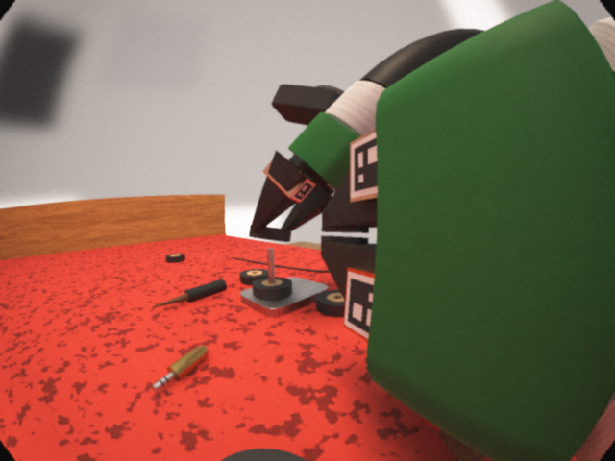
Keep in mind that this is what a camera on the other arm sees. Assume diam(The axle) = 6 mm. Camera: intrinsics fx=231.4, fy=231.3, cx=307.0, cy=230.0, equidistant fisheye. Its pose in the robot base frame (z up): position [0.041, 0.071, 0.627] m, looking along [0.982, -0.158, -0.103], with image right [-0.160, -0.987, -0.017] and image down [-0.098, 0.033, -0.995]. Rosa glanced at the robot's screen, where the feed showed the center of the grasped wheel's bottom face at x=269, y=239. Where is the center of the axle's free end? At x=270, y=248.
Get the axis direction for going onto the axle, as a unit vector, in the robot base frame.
[0.00, 0.00, -1.00]
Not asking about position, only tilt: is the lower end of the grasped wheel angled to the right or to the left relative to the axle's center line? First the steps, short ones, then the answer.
Lower end at x=269, y=239
10 mm back along its center line: x=270, y=227
If it were straight, that would be at x=268, y=227
The difference has a component of 1.9 px to the right
At about 1.19 px/mm, that's 1.9 / 1.19 = 1.6 mm
Its upper end leans asin(1.6 / 10) = 9° that way, so its lower end points to the left
Answer: left
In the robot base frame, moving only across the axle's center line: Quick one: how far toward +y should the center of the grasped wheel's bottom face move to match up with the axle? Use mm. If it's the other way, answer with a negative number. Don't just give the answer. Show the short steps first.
Move to the right ≈ 0.5 mm, along [0.01, -1.00, 0.00]
Move further from the camera ≈ 2.3 mm, along [1.00, 0.01, 0.00]
y: 0.5 × -1.0 + 2.3 × 0.01 = -0.5 mm
Answer: -0.5
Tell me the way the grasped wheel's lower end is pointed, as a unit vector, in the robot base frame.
[-0.11, 0.16, -0.98]
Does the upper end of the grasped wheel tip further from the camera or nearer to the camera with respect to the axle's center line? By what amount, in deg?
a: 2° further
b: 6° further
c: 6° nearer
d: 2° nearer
b
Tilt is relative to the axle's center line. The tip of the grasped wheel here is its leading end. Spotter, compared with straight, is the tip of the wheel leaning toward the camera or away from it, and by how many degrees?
Toward the camera, 6°
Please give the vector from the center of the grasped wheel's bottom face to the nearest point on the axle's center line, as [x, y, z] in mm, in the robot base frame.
[2.3, -0.5, 0.0]
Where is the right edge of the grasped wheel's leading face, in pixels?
x=290, y=242
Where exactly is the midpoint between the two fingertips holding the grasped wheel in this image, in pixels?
x=268, y=233
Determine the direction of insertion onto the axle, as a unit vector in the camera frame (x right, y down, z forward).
[0.02, 0.99, 0.10]
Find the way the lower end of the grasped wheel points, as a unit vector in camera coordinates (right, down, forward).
[-0.13, 0.99, -0.03]
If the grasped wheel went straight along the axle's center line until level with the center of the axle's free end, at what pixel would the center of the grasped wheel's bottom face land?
x=269, y=249
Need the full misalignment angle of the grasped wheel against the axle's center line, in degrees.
11°
